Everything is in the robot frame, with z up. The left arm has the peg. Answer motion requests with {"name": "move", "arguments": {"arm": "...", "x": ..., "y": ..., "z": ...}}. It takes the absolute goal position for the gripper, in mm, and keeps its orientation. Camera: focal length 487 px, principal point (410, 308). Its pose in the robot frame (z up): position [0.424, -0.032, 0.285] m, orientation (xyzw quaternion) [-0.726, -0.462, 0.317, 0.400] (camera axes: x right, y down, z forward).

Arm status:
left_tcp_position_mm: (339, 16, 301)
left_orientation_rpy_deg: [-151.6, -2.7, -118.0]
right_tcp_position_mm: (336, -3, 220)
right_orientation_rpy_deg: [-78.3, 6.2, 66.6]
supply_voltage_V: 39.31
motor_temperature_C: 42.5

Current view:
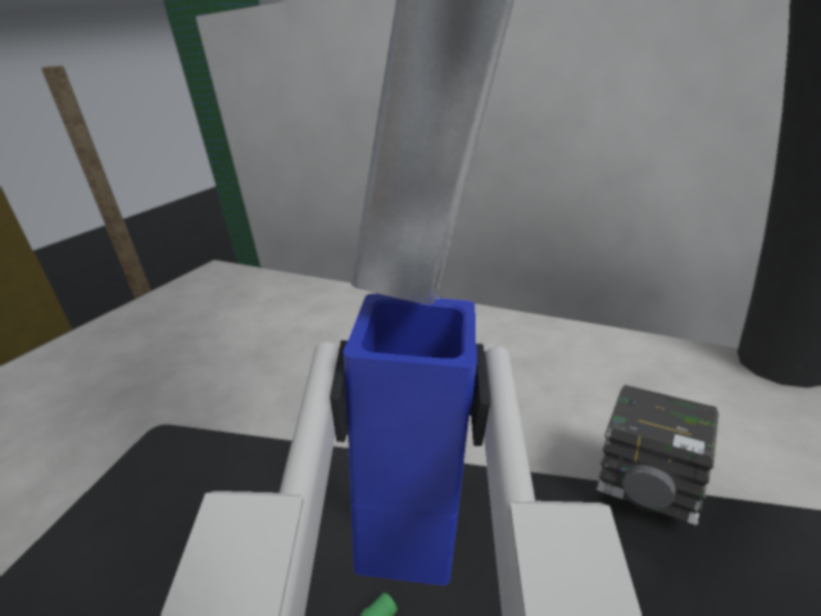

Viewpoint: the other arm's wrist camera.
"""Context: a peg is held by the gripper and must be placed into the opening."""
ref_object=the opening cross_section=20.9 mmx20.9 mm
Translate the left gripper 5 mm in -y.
{"name": "move", "arguments": {"arm": "left", "x": 339, "y": 11, "z": 301}}

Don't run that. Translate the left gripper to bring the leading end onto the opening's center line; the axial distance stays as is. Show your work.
Now at (339, 16, 301)
Move by (9, 1, -1)
x: 339 + 9 = 348
y: 16 + 1 = 17
z: 301 - 1 = 300
Answer: {"name": "move", "arguments": {"arm": "left", "x": 348, "y": 17, "z": 300}}
